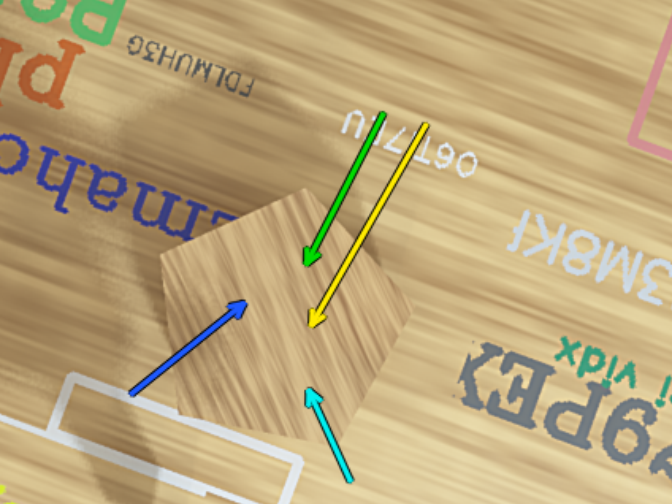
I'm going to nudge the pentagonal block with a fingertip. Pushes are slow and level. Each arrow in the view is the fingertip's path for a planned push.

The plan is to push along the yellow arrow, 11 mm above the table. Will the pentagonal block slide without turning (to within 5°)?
No.

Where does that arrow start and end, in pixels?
From (425, 125) to (311, 324)
